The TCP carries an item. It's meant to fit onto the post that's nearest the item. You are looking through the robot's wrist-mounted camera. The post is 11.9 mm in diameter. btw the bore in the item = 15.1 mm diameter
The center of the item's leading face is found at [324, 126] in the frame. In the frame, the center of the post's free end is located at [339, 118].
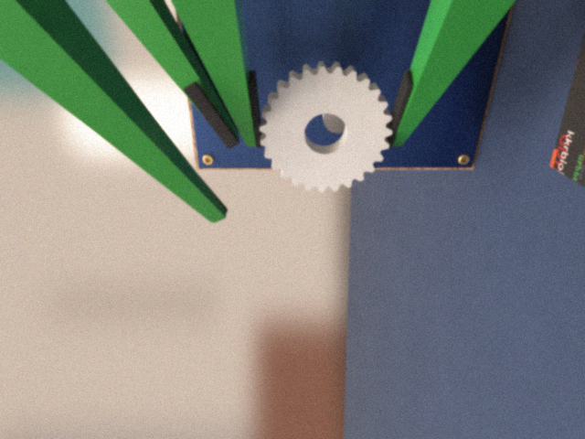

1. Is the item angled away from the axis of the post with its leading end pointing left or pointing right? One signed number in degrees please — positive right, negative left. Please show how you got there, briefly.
Leading end at [324, 126]
10 mm back along its center line: [326, 137]
If it were straight, that would be at [326, 137]
The difference has a component of 0.0 px left
At about 2.93 px/mm, that's 0.0 / 2.93 = 0.0 mm
Its rear end leans asin(0.0 / 10) = 0° that way
So: 0
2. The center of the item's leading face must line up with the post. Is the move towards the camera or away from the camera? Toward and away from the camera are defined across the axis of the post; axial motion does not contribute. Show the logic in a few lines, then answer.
Leading end at [324, 126], post at [339, 118]
Gap along the axis ≈ 8.5 mm
Pushed straight on, it lands at [323, 118]
Its miss has a component of 3.9 px towards the camera
Scale that way ≈ 2.52 px/mm
Offset = 3.9 / 2.52 = 1.5 mm
So: away
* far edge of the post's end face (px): [342, 132]
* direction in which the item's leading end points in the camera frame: [0.00, -0.54, 0.84]
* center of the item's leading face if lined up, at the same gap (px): [341, 126]
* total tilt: 0°
